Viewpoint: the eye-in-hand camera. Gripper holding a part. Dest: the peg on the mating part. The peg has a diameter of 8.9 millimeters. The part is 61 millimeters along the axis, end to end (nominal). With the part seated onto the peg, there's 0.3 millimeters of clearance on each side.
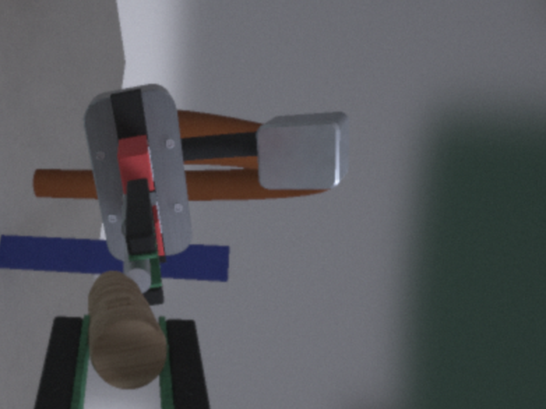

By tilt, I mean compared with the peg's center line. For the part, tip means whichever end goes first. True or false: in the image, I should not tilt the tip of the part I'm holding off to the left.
True
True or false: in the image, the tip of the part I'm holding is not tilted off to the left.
False
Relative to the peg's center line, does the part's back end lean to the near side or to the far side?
Near side
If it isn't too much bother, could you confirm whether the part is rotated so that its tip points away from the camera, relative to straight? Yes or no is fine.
Yes
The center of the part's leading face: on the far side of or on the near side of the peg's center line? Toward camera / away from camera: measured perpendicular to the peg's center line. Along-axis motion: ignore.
Far side
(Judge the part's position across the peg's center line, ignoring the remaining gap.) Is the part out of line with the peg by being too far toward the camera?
No
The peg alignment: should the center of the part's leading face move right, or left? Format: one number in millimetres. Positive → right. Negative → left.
8
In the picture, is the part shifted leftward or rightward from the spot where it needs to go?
It's shifted leftward.
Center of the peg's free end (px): [137, 281]
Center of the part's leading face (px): [112, 290]
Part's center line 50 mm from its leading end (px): [125, 339]
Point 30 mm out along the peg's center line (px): [138, 327]
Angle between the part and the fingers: 18°
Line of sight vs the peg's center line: 25°
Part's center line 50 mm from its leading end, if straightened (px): [106, 381]
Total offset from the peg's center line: 8 mm
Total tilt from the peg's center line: 14°
